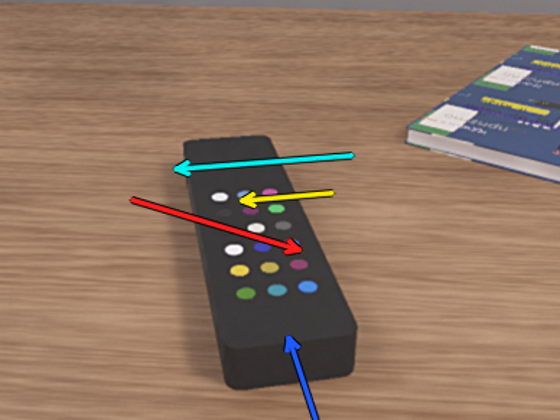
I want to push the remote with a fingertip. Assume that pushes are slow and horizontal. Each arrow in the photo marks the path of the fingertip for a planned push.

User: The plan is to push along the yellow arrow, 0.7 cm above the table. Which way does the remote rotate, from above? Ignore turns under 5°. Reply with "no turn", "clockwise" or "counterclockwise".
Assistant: counterclockwise
